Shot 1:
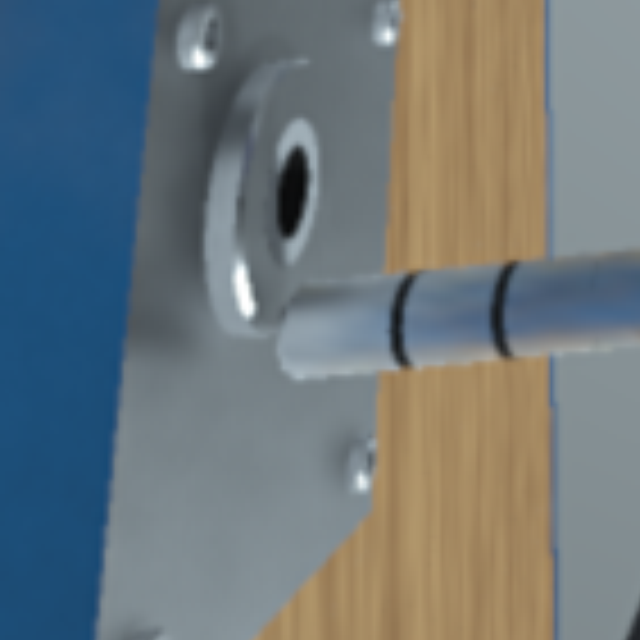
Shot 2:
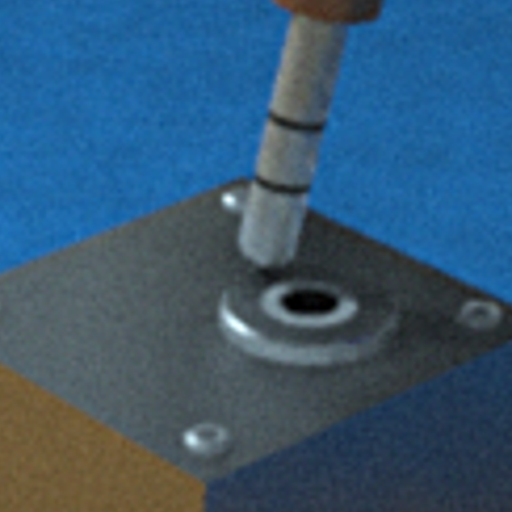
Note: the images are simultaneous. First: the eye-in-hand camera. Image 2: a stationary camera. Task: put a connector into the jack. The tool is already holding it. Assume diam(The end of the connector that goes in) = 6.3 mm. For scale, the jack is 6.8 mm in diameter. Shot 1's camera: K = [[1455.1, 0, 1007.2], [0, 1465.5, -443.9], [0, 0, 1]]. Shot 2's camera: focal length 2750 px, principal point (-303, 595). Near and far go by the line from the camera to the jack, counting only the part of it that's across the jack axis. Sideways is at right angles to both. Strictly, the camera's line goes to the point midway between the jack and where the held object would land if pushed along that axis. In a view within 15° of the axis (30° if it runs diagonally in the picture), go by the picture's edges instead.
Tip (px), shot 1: (292, 330)
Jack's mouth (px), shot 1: (292, 192)
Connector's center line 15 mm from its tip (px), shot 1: (489, 311)
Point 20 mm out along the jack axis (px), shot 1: (558, 172)
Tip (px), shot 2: (264, 256)
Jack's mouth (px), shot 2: (309, 303)
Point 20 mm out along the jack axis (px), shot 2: (322, 139)
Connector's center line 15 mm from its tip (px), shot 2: (293, 133)
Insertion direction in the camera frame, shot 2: [0.06, 0.82, 0.57]
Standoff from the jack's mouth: 1 mm
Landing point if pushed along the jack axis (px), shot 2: (263, 267)
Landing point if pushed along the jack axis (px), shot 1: (272, 332)

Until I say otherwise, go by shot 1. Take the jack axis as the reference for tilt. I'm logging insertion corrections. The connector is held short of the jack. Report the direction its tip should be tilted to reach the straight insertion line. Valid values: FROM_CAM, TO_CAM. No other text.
TO_CAM

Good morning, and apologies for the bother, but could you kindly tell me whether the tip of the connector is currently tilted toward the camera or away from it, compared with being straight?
Away

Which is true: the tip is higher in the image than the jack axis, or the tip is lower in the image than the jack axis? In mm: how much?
10 mm lower

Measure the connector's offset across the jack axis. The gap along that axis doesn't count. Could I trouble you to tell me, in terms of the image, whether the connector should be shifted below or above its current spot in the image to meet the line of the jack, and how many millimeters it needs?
Above, 10 mm

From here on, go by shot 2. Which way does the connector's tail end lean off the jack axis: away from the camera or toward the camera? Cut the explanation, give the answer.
Away

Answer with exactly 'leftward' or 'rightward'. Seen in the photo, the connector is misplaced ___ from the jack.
leftward
